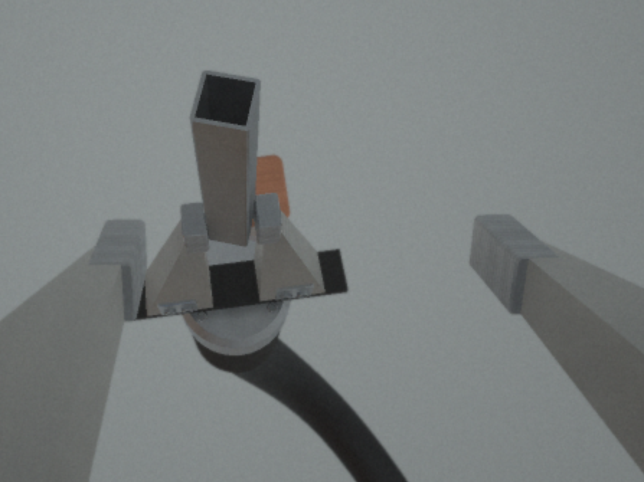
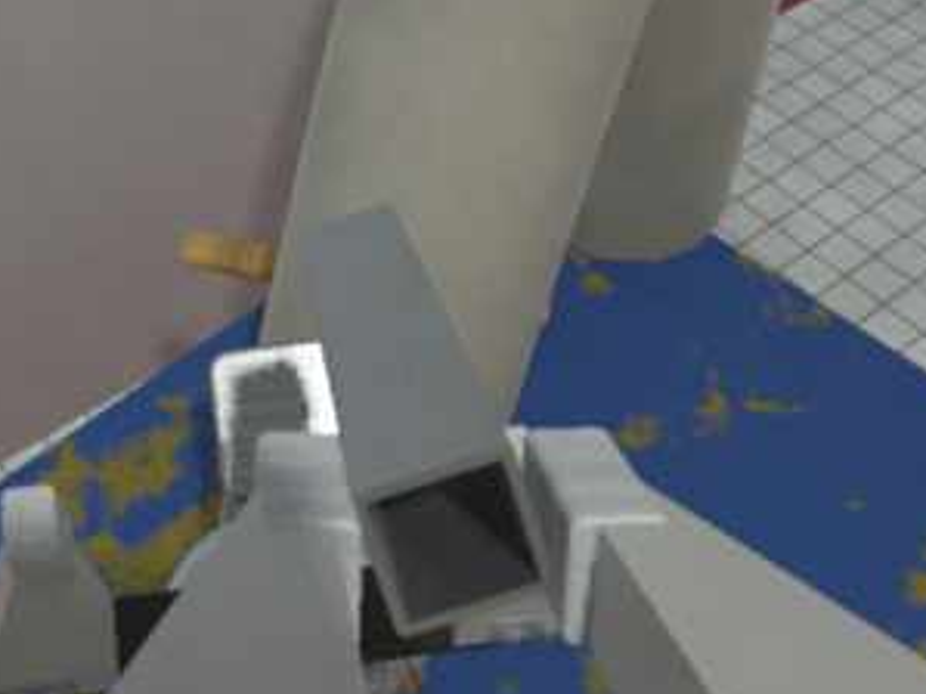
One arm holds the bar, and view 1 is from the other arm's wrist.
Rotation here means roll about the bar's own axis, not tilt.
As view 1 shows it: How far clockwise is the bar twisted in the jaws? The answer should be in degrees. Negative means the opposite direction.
19

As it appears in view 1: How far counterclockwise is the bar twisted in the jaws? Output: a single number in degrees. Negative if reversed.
-19
